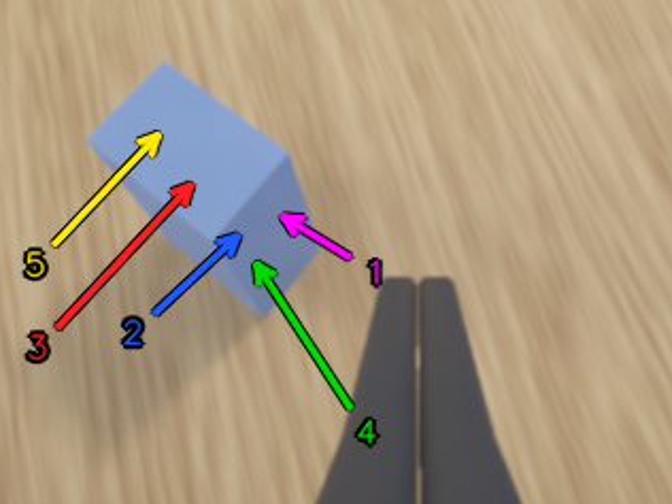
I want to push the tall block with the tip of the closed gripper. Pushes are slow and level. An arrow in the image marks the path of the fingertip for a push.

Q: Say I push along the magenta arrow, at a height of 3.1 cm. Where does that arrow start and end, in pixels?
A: From (348, 256) to (283, 217)

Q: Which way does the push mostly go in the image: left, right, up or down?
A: left

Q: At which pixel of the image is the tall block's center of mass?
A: (218, 201)

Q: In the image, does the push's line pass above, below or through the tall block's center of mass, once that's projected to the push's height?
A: Above it

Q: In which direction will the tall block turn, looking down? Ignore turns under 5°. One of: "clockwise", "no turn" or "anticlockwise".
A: anticlockwise
